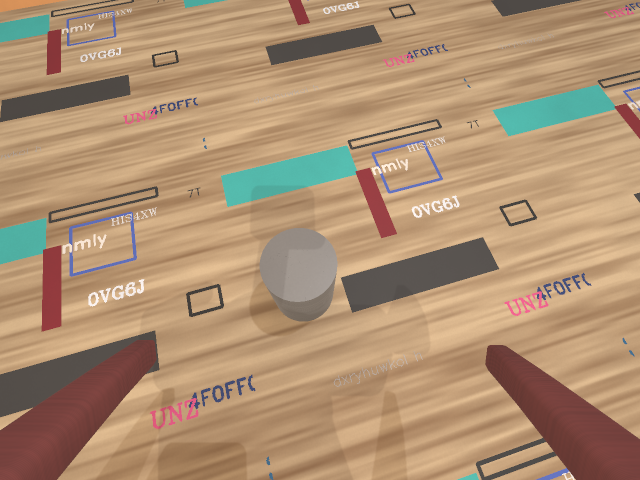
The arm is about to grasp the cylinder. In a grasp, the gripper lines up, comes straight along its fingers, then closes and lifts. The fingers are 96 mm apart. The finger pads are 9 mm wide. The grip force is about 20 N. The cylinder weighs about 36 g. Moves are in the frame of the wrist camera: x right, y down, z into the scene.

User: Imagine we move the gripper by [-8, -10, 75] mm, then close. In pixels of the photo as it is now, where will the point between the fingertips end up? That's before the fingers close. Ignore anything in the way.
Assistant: [305, 283]

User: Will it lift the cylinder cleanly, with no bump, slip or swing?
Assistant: Yes.
